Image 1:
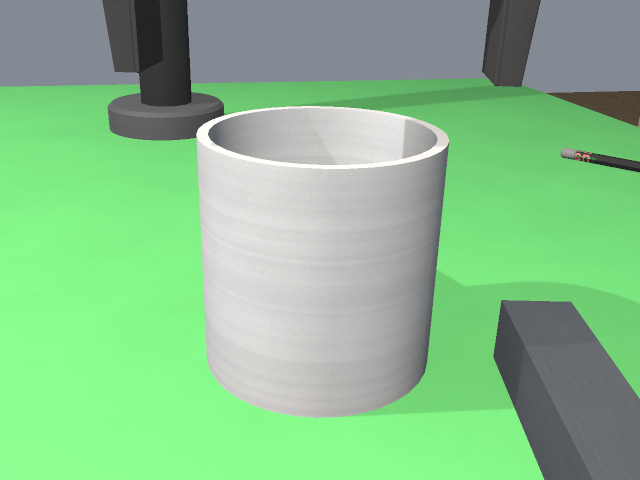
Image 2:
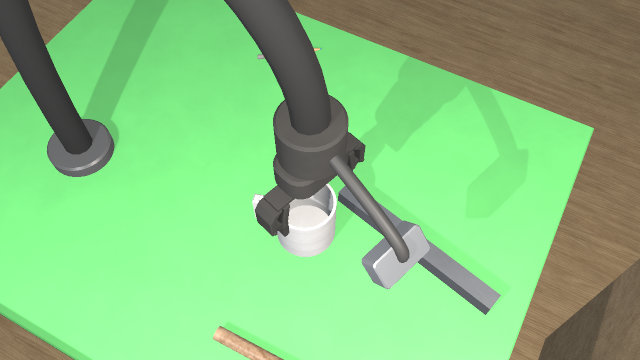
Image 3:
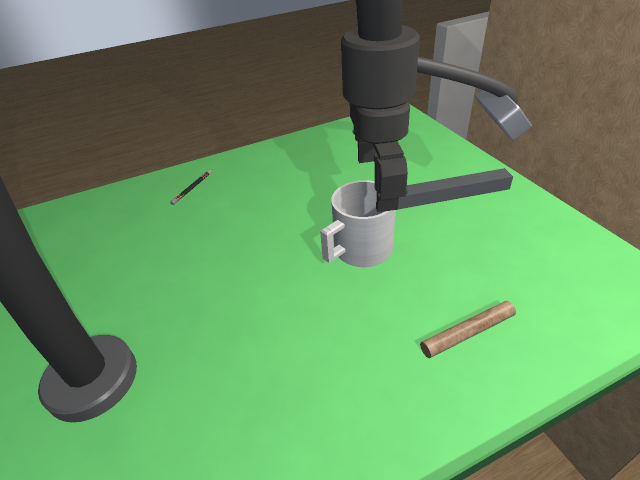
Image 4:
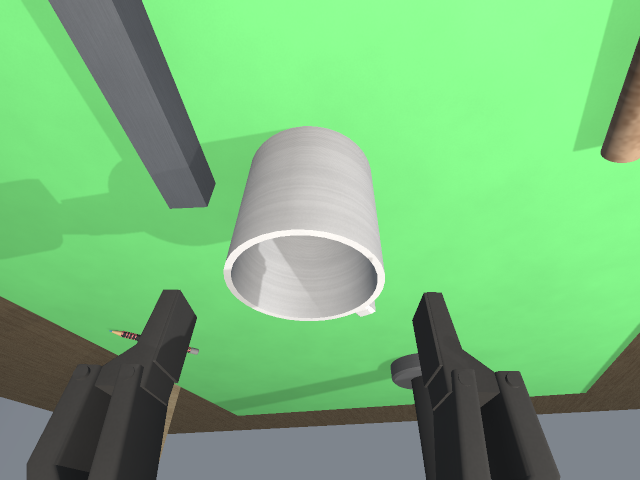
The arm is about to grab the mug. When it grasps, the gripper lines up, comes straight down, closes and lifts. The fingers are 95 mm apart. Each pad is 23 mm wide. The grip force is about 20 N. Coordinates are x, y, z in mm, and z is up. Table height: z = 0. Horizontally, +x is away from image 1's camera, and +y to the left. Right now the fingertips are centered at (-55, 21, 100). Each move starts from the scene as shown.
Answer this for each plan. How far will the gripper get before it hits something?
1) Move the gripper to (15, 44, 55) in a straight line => About 40 mm
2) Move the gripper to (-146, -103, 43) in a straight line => About 61 mm
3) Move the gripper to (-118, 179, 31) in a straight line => About 55 mm
